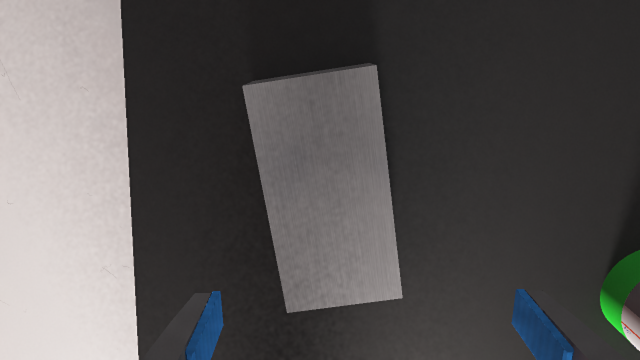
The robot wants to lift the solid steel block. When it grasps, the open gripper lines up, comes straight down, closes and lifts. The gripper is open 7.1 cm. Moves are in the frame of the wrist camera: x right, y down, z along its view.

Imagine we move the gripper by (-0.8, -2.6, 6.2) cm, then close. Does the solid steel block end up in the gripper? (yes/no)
yes

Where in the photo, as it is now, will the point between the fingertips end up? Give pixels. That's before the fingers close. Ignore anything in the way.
(328, 193)

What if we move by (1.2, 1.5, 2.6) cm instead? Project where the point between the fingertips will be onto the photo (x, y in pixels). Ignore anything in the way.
(398, 332)

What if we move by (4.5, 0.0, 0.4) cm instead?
(543, 302)

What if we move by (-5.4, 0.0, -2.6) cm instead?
(92, 346)

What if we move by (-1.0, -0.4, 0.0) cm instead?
(328, 291)

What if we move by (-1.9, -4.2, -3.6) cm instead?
(276, 112)

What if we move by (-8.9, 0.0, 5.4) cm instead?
(107, 264)
